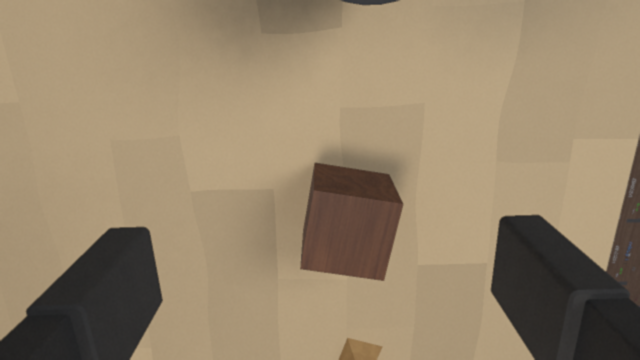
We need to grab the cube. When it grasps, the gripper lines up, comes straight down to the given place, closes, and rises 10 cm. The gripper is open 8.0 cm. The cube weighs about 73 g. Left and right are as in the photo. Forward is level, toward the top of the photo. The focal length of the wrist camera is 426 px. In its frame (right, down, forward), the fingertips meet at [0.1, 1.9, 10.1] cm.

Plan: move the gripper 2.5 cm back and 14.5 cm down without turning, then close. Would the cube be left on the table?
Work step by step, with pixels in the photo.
Open fingertips: [251, 170] and [389, 165]
Their height above the table: 2.9 cm
Way in: clear.
The fingers overlap it by 2.1 cm from their tips.
They only catch its edge, so the first finger pushes it aside.
Answer: Yes

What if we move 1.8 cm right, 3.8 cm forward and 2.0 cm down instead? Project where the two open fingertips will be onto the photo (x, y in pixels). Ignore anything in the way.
[238, 92] and [556, 82]

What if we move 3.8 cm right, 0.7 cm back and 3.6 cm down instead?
[318, 223] and [565, 216]

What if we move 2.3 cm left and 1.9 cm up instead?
[7, 318] and [415, 306]
